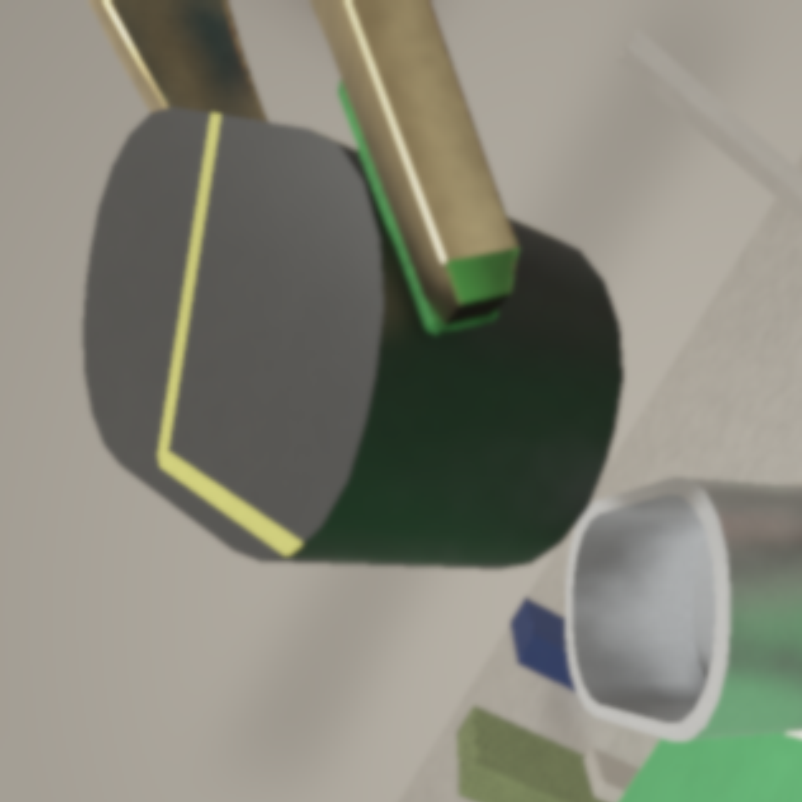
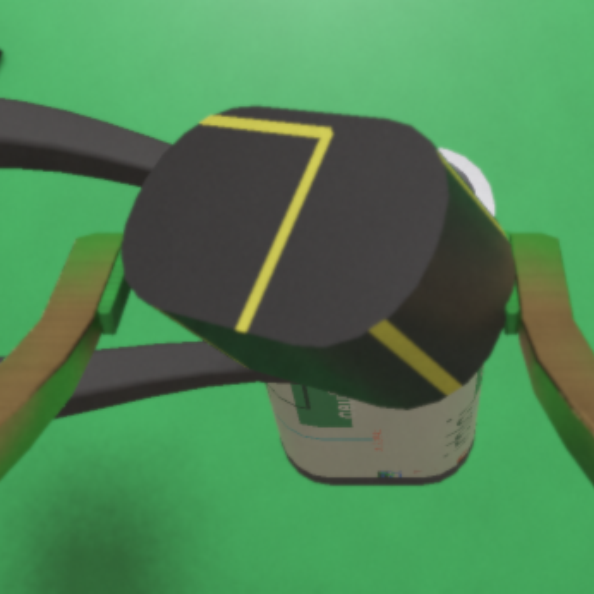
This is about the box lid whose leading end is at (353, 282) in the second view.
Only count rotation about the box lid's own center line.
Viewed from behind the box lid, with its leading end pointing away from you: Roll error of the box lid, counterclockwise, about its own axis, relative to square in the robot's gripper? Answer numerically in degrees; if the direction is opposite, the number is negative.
-22

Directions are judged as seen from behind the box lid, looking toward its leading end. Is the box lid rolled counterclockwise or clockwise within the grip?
clockwise

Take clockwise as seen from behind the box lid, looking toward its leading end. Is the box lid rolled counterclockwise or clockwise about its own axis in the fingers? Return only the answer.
clockwise

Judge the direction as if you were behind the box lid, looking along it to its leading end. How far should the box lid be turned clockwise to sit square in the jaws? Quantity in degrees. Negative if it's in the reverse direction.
-22
